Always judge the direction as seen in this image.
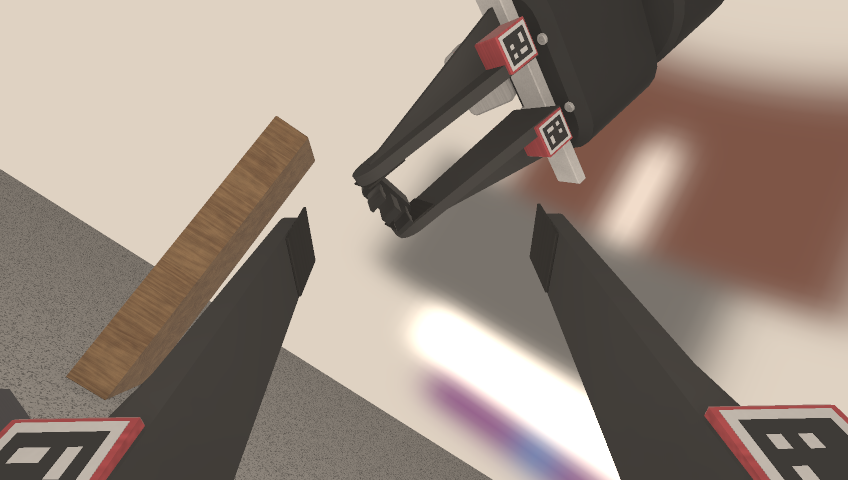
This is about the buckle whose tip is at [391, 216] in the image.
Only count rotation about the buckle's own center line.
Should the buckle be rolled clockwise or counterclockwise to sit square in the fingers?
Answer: Clockwise
